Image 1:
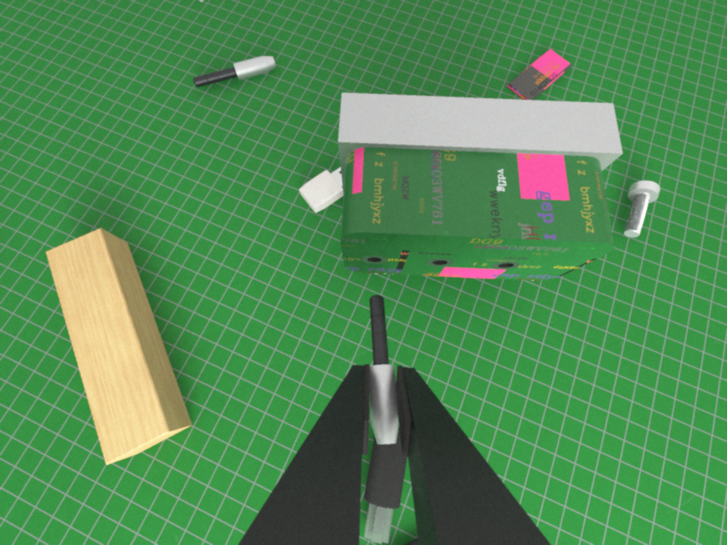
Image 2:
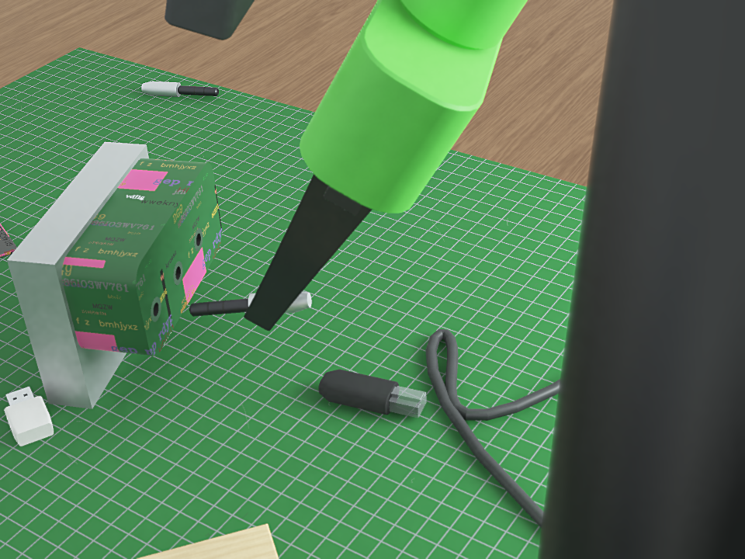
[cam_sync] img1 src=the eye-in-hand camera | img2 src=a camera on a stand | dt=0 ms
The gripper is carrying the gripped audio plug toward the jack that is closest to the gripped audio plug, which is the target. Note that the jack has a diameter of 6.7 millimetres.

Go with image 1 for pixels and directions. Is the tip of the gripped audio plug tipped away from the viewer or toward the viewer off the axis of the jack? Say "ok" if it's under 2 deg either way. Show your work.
If it were straight, the gripped audio plug would be seen about 78° from end-on
It's seen about 69° from end-on
Its rear end leans 78 - 69 = 9° toward the viewer, so its tip points away from the viewer
=> Away
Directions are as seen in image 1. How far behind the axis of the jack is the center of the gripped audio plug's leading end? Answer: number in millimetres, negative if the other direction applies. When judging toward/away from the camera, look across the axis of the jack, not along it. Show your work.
Image 1: tip at (376,296), jack at (374,259)
Image 2: tip at (191,310), jack at (155,309)
Let g be the gap along the axis, d the offset away from image 1's camera, and s the offset to the right in image 1
s ≈ 1.5 mm
In image 1 it looks 16.1 mm out along the axis: 0.95 g + 0.32 d = 16.1
In image 2 it looks -1.4 mm across the axis (down is positive): 0.75 d - 0.66 s = -1.4
Solving: g = 17.1 mm, d = -0.5 mm
=> -0.5
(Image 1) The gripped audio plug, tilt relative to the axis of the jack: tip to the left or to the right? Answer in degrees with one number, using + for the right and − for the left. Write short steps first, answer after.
Tip at (376,296)
50 mm back along its center line: (385,421)
If it were straight, that would be at (372,420)
The difference has a component of 12.6 px to the right
At about 2.6 px/mm, that's 12.6 / 2.6 = 4.8 mm
Its rear end leans asin(4.8 / 50) = 6° that way, so its tip points to the left
=> -6
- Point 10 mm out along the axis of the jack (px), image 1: (373,281)
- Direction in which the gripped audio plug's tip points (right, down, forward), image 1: [-0.05, -0.91, 0.42]
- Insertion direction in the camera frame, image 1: [0.04, -0.96, 0.28]
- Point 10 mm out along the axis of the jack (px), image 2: (175,311)
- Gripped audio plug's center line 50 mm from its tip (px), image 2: (293,301)
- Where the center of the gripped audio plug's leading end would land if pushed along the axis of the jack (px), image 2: (156,306)
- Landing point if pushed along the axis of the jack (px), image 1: (377,259)
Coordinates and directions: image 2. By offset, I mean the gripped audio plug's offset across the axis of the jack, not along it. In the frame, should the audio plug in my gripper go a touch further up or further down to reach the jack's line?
down
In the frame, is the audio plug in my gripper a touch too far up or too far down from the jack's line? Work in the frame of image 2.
up
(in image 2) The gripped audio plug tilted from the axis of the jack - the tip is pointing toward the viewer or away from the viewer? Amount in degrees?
Away, 1 deg
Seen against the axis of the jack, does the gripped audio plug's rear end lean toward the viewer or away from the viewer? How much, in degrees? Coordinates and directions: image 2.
Toward, 1 deg
